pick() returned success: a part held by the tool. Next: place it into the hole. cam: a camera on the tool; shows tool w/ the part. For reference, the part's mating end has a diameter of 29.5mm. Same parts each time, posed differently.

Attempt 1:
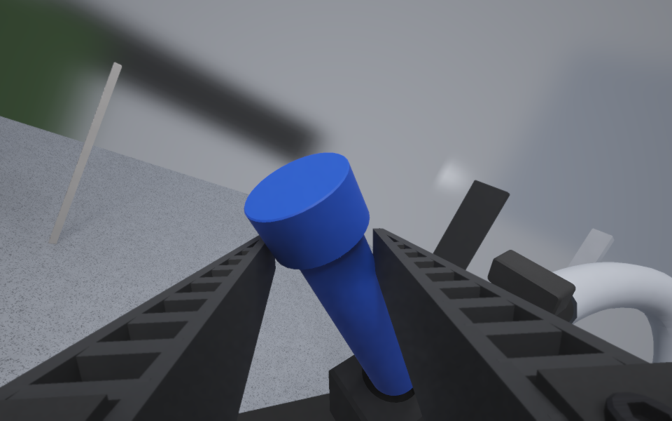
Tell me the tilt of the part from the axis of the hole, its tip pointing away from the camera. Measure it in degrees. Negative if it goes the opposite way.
9

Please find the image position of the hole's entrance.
[390, 372]

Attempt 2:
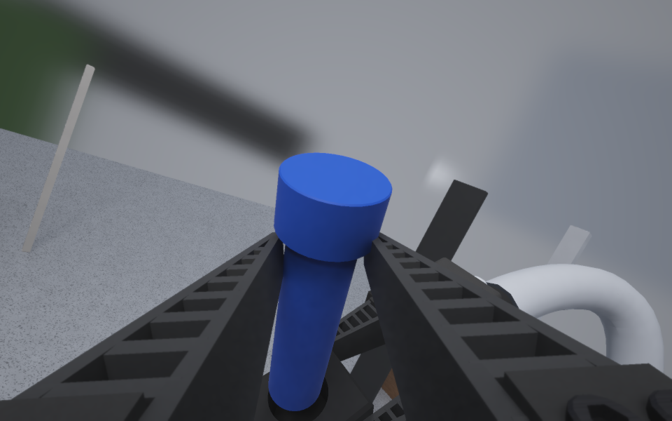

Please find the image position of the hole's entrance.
[298, 392]

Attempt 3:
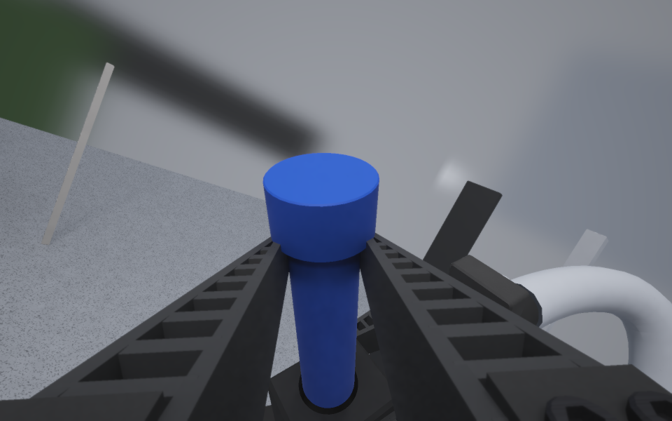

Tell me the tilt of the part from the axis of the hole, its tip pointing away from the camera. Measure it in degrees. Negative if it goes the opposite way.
0

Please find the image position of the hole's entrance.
[328, 382]

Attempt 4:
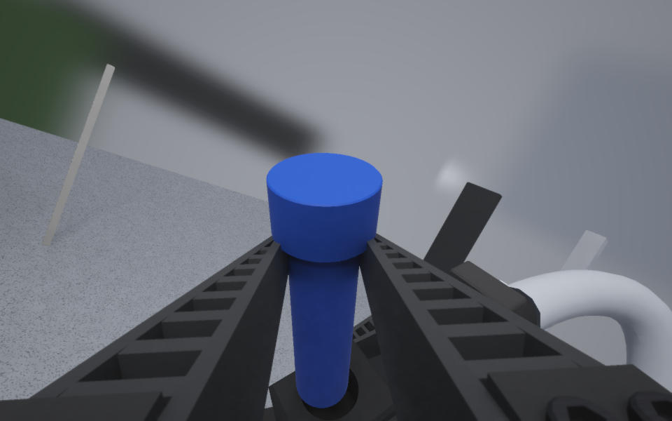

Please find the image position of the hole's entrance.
[329, 388]

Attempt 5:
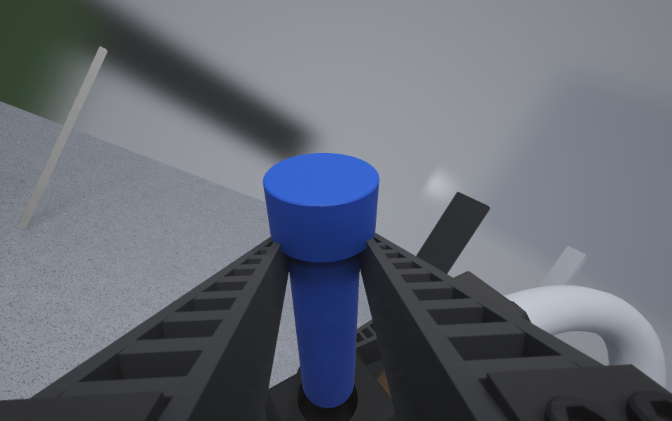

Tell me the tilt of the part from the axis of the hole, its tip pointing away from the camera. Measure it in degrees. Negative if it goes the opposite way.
1

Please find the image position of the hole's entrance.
[327, 395]
